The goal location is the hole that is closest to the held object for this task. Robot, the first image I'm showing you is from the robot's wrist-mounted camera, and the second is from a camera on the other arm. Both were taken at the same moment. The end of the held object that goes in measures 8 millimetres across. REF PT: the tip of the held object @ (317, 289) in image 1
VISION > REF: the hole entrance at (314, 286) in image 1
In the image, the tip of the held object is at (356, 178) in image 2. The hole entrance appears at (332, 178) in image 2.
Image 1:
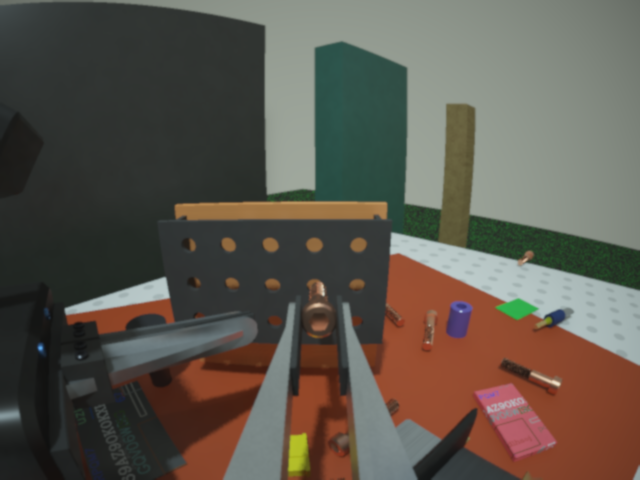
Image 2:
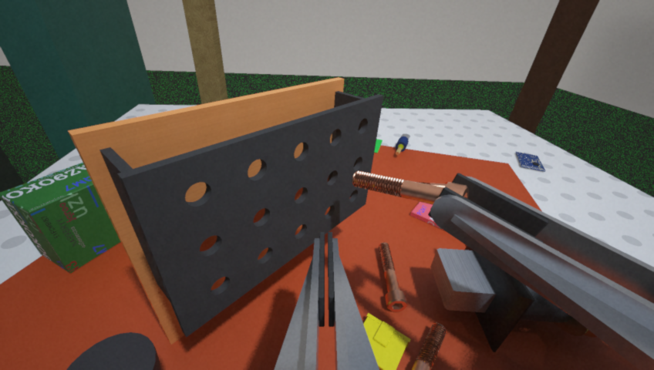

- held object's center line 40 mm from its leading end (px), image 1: (318, 313)
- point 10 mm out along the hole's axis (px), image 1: (314, 295)
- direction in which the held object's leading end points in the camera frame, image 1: [-0.01, -0.08, 1.00]
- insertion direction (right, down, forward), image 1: [0.01, -0.30, 0.96]
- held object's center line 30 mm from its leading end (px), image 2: (415, 191)
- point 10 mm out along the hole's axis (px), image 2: (347, 185)
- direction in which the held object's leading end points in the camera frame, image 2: [-0.76, -0.19, 0.62]
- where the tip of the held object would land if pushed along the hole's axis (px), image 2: (335, 168)
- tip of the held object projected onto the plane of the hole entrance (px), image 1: (318, 278)

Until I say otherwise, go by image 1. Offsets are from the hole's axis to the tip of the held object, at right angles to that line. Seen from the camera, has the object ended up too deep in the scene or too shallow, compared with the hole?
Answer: Too shallow

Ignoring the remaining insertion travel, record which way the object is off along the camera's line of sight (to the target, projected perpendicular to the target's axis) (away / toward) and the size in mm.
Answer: Toward, 4.8 mm

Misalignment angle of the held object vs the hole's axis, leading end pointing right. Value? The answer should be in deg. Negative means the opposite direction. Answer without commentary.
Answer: -0.8

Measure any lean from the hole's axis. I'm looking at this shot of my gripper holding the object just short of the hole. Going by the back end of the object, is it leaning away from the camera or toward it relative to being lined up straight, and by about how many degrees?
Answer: Toward the camera, 12.9°

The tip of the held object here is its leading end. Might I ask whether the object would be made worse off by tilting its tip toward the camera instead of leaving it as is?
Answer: No

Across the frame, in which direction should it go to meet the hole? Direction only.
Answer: left

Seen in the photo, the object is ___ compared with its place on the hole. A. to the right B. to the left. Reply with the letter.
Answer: A
